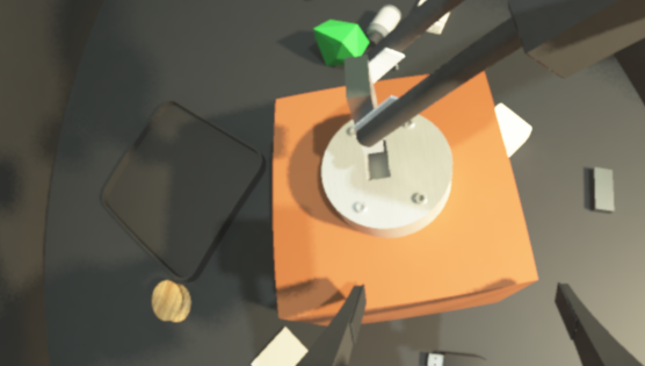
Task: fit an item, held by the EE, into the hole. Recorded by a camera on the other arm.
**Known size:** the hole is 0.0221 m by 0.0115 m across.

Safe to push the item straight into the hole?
Yes. It's lined up and straight, so push it straight in.

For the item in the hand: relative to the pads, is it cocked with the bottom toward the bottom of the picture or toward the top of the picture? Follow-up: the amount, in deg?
4.7° down

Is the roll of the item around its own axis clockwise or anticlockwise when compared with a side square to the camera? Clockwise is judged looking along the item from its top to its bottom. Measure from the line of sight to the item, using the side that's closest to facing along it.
Clockwise
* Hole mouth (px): (376, 158)
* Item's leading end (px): (372, 134)
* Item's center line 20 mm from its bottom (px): (365, 109)
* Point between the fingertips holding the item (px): (359, 107)
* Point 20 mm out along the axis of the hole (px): (371, 139)
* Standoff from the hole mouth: 24.9 mm
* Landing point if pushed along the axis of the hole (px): (378, 158)
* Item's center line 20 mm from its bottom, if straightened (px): (365, 109)
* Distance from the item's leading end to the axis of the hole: 0.9 mm
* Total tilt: 0.1°
